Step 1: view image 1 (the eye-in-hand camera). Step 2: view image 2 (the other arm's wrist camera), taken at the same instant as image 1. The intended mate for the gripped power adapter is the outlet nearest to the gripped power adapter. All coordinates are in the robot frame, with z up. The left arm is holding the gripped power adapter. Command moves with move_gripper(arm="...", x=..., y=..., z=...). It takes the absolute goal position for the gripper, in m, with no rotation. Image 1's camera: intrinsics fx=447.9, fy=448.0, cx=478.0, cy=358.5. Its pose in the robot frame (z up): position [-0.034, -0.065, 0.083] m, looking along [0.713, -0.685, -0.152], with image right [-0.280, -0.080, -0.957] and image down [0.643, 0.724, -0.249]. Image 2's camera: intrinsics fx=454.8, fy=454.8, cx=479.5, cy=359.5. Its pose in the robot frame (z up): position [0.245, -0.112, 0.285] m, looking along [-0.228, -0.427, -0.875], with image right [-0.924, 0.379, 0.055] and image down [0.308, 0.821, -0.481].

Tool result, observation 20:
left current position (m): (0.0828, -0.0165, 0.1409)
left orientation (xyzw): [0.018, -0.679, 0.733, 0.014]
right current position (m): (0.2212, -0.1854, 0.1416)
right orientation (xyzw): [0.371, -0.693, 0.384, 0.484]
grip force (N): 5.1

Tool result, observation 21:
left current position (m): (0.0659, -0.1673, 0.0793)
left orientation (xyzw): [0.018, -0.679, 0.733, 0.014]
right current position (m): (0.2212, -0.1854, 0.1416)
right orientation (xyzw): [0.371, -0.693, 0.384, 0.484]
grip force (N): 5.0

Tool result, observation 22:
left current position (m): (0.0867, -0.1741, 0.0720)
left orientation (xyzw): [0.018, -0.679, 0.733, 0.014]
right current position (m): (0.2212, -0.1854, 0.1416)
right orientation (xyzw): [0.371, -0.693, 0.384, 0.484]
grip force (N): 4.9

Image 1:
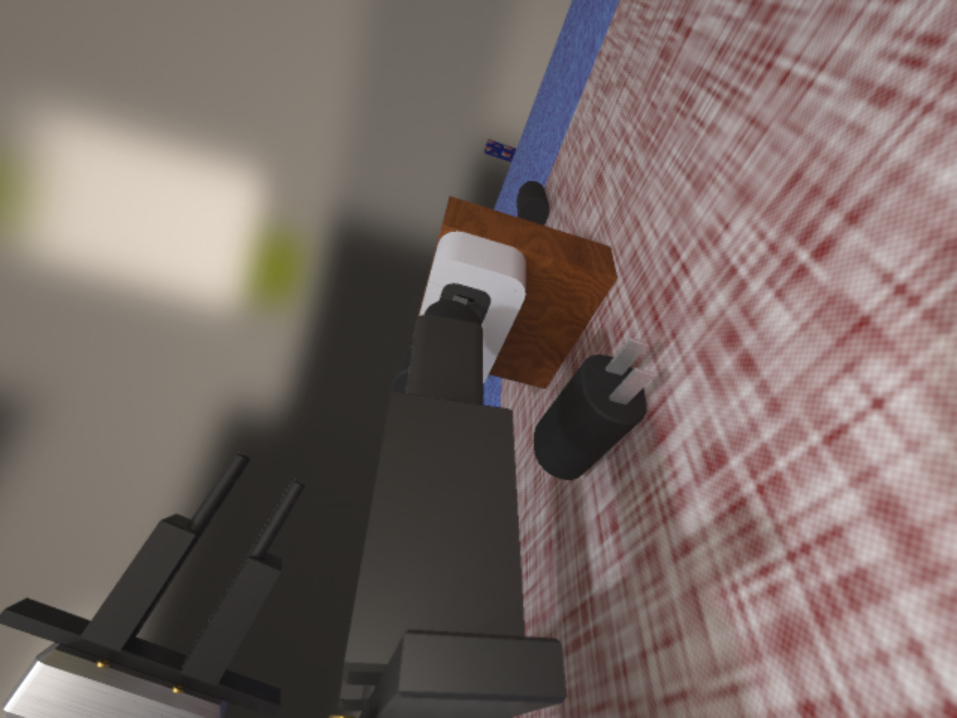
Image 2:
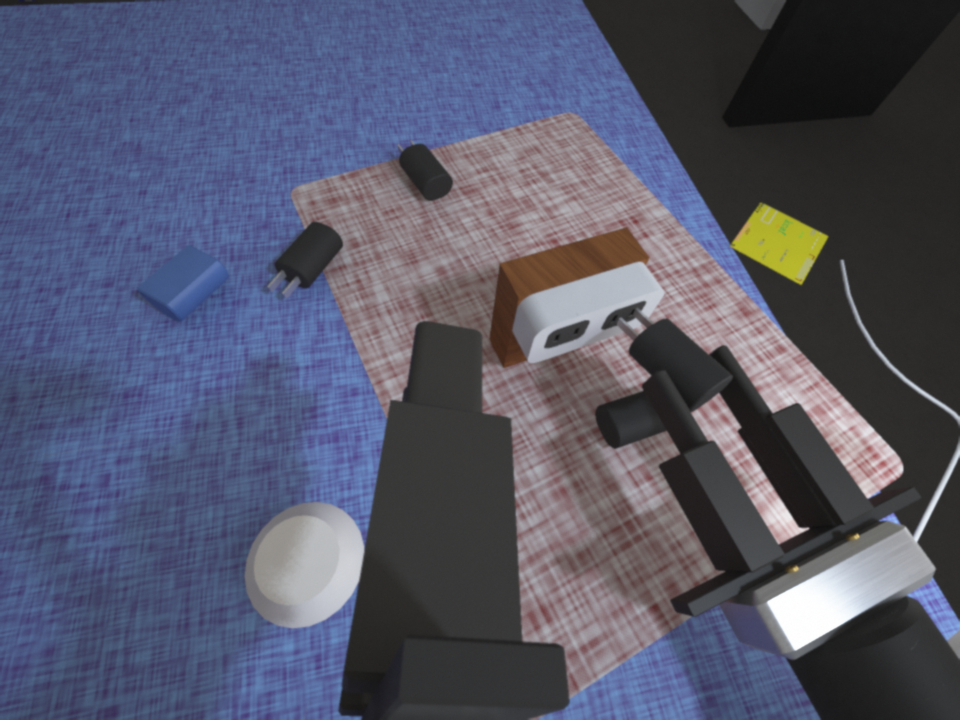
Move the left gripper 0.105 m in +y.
move_gripper(arm="left", x=0.0867, y=-0.0691, z=0.0720)
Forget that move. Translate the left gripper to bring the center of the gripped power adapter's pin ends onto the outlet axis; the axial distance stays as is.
move_gripper(arm="left", x=0.0870, y=-0.1741, z=0.0700)
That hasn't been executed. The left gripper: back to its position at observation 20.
move_gripper(arm="left", x=0.0828, y=-0.0165, z=0.1409)
